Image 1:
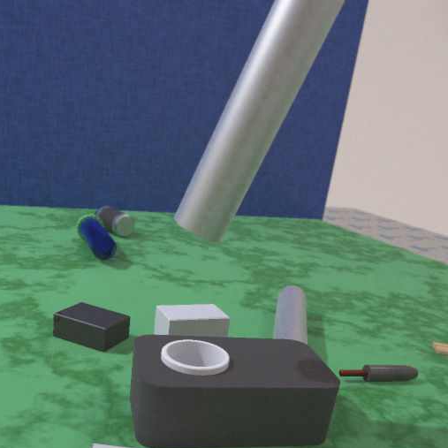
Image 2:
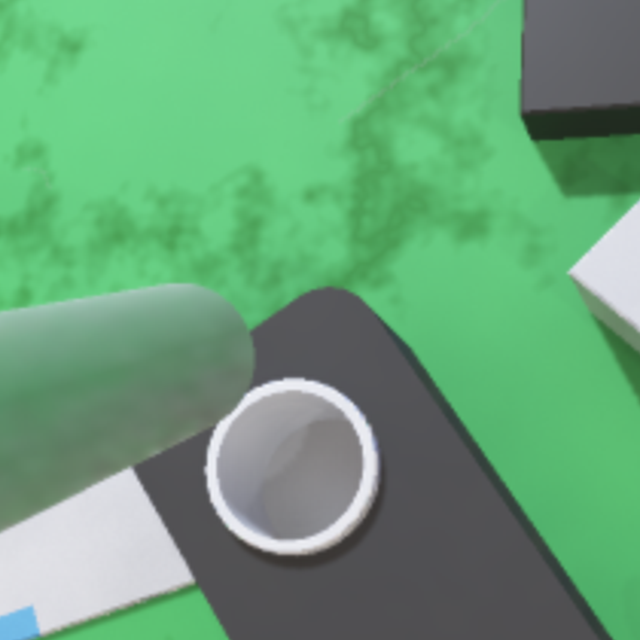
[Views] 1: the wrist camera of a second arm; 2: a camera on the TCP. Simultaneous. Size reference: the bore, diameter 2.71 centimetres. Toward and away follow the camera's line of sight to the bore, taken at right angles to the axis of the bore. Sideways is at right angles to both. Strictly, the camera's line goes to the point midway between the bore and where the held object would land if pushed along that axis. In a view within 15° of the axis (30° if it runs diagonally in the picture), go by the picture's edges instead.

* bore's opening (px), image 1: (195, 353)
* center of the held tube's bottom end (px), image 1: (197, 229)
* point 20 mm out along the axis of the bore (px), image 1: (201, 312)
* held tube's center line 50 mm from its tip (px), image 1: (254, 114)
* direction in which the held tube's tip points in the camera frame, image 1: [-0.45, 0.81, 0.38]
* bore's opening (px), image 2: (288, 464)
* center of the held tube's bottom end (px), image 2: (181, 357)
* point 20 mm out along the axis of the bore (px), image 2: (252, 444)
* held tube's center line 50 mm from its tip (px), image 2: (62, 396)
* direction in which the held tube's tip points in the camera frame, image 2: [0.37, -0.08, 0.93]
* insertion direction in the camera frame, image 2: [0.44, 0.24, 0.86]
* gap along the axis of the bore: 56 mm
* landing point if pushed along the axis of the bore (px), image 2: (294, 428)
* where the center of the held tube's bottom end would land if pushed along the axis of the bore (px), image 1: (183, 349)
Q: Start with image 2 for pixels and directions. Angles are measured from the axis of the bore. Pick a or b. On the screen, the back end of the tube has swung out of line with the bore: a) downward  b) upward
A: a
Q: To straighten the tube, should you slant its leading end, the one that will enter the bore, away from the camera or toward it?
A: toward
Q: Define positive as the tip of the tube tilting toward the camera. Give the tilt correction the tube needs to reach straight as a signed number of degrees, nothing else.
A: 14
